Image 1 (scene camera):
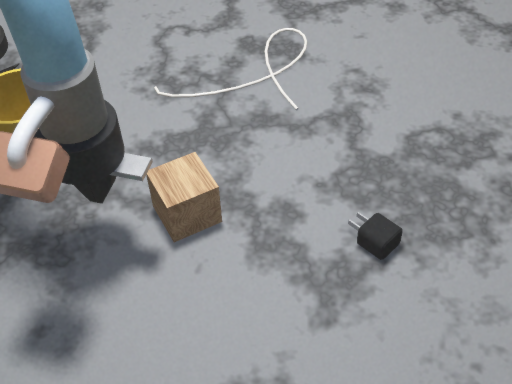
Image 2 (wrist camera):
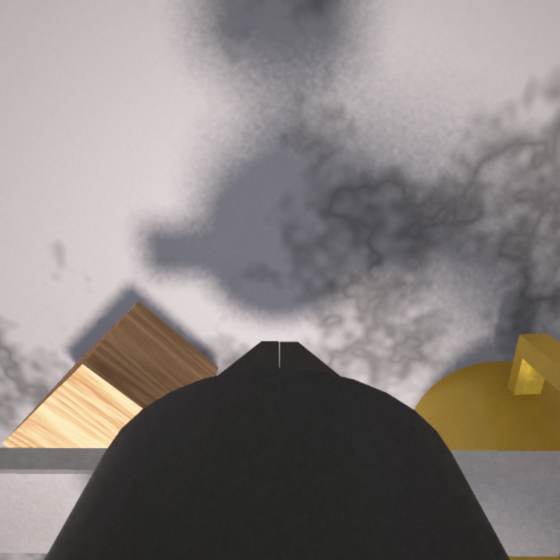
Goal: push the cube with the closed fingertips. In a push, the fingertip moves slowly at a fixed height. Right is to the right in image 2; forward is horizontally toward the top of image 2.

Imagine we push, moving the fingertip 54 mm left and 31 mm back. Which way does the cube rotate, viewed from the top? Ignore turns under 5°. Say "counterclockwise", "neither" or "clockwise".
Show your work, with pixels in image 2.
The push goes from (279, 349) to (139, 419).
In image 2, it goes mostly left.
The center of mass is at (126, 399). Projected to the push's height, it's at (104, 437).
The push's line passes through the center of mass.
Pushing left, through the center of mass, slides it with almost no turn.
Answer: neither

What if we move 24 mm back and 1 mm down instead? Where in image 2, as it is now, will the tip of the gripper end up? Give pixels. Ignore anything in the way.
(279, 402)

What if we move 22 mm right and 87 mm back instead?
(328, 519)

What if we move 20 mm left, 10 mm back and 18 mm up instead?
(215, 405)
